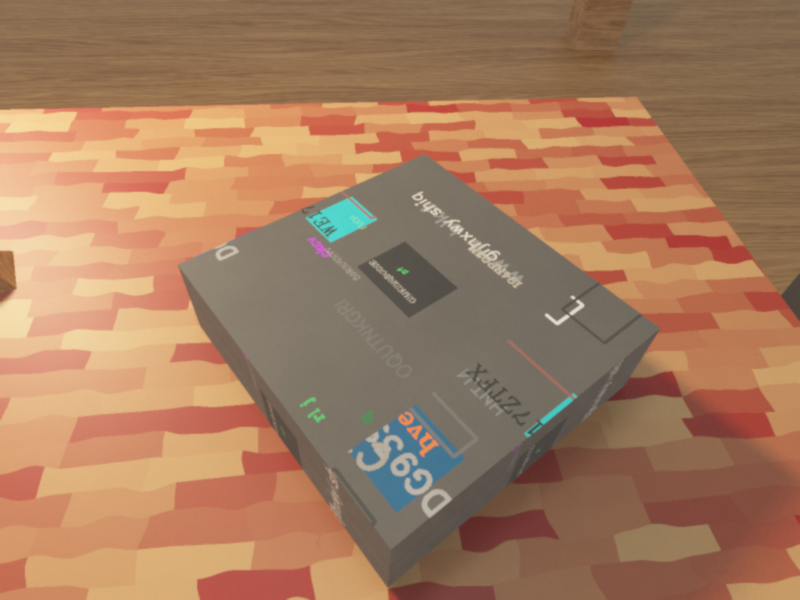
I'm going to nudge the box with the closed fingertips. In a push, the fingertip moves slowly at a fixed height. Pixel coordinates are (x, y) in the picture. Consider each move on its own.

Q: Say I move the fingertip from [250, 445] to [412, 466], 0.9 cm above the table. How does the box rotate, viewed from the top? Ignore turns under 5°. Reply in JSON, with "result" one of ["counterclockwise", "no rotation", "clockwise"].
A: {"result": "counterclockwise"}

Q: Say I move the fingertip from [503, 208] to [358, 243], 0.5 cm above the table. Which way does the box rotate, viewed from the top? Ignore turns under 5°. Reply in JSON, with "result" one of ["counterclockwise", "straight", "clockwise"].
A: {"result": "counterclockwise"}

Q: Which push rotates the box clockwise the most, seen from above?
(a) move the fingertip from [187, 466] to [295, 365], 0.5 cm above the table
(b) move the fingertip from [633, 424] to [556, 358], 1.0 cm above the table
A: (a)
